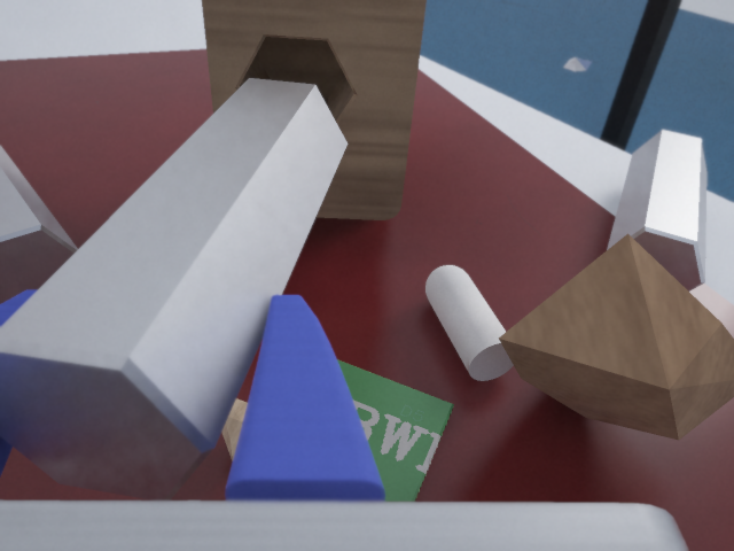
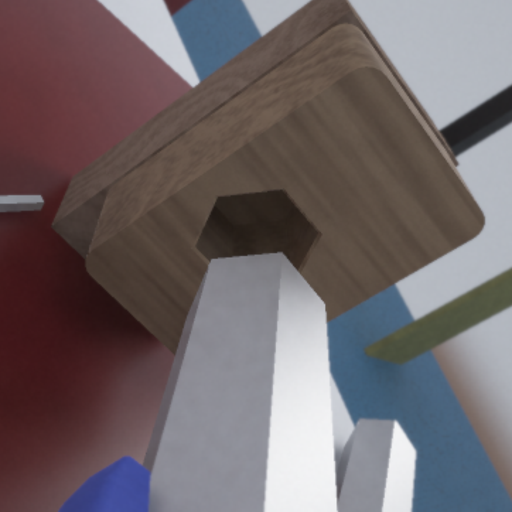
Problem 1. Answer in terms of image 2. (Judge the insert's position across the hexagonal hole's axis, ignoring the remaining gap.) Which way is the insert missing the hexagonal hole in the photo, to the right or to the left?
It's missing it to the left.

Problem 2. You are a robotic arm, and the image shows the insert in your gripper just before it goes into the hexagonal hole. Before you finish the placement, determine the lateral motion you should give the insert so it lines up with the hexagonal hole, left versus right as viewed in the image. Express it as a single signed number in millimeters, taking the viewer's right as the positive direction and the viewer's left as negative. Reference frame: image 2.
+1.0 mm

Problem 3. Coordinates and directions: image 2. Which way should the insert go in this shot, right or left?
It should go right.

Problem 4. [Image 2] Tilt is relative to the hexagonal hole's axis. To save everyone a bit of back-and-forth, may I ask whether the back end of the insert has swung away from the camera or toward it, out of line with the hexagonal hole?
Toward

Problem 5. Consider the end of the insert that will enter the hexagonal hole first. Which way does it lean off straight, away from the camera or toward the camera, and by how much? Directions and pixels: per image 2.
Away from the camera, 9°

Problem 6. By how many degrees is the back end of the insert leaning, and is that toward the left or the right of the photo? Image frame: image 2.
5°, toward the left.

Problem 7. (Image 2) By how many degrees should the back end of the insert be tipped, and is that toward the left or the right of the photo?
5°, toward the right.
